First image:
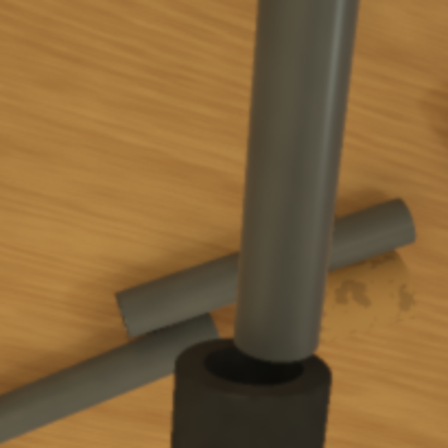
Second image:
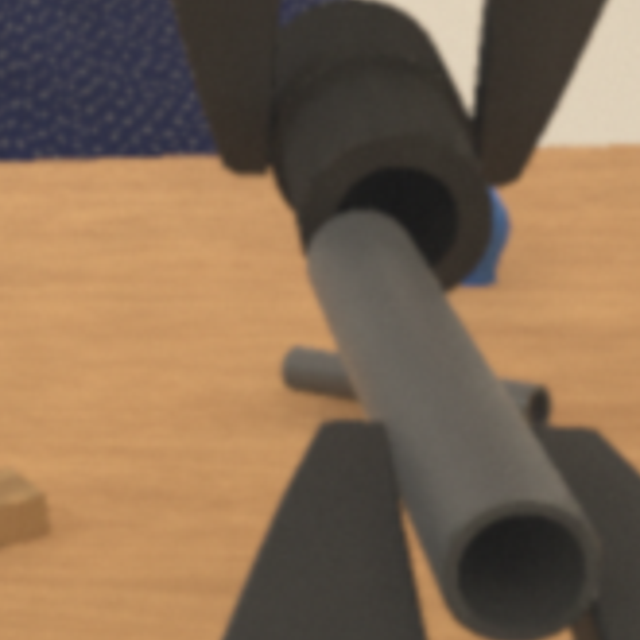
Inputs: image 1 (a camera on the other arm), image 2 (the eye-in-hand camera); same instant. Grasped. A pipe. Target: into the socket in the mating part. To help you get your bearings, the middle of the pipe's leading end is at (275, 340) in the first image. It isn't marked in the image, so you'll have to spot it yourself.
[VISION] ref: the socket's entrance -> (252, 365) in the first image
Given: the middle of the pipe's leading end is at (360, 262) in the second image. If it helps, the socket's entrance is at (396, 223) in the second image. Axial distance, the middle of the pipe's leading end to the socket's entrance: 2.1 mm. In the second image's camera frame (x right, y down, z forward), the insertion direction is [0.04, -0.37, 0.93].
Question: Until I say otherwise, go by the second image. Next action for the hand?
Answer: Tilt the pipe's rear end 4° left and 6° away from the camera, pivoting on its tip. Shift the pipe 5 mm right and 2 mm towards the camera. Then push it straight in.
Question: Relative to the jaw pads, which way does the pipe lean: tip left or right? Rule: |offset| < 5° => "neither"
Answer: neither
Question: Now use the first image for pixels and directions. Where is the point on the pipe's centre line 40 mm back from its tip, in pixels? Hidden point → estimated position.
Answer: (303, 48)
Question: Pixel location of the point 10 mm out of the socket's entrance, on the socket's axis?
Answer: (258, 295)
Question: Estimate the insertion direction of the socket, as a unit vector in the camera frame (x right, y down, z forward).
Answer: [0.00, 0.92, 0.38]
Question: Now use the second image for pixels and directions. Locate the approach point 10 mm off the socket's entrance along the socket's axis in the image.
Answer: (409, 263)
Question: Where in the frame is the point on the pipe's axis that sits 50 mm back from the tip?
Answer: (458, 451)
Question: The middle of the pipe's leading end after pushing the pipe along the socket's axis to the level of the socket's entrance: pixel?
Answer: (358, 254)
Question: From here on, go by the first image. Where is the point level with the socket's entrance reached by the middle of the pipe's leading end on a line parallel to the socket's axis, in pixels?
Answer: (274, 353)
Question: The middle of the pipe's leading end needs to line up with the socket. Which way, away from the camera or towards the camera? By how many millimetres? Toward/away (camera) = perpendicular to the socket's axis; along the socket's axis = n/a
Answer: towards, 5 mm
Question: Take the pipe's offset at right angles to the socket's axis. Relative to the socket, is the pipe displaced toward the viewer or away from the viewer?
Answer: Away from the viewer
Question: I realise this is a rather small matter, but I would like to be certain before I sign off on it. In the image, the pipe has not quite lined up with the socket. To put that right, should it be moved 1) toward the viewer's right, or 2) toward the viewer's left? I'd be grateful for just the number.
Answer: 2
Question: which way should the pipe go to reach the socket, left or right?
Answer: left
